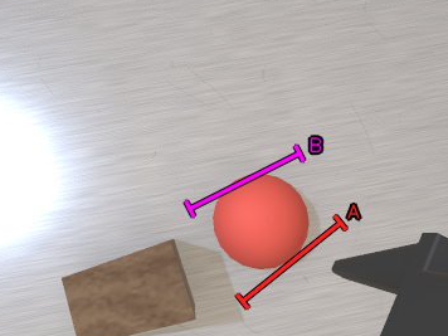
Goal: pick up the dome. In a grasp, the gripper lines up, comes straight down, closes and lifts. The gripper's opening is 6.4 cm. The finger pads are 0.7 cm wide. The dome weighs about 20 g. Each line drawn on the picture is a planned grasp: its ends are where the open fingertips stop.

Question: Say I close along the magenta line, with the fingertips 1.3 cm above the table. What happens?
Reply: It slips out as the fingers close.
